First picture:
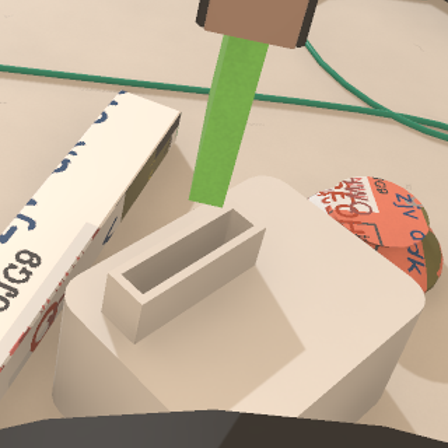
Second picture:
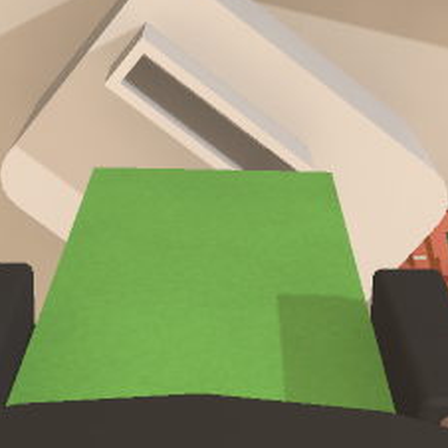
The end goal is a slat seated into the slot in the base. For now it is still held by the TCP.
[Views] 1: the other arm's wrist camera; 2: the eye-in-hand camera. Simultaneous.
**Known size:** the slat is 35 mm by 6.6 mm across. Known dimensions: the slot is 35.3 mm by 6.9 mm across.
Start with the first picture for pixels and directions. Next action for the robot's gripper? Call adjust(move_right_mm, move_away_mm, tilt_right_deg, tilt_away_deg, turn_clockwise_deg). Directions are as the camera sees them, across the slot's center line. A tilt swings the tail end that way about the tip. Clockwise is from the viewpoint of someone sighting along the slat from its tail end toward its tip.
adjust(0.0, 0.0, -1, 1, 38)
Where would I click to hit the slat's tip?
(215, 146)
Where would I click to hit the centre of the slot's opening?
(190, 248)
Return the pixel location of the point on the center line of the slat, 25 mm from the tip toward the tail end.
(241, 46)
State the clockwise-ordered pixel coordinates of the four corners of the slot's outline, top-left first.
(121, 274), (233, 208), (254, 225), (142, 294)
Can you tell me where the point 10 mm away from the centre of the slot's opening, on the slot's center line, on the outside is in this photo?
(198, 216)
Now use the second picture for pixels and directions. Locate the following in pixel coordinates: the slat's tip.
(211, 189)
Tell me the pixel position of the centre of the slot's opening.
(210, 128)
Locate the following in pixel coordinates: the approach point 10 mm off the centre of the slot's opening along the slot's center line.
(210, 146)
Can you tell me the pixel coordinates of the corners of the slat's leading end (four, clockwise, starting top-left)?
(94, 166), (331, 171), (329, 213), (95, 207)
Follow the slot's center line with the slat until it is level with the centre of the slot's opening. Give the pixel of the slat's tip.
(210, 128)
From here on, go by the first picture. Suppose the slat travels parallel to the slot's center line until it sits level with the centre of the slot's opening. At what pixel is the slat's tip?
(190, 248)
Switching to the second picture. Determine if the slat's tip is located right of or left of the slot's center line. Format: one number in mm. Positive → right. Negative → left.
0.0
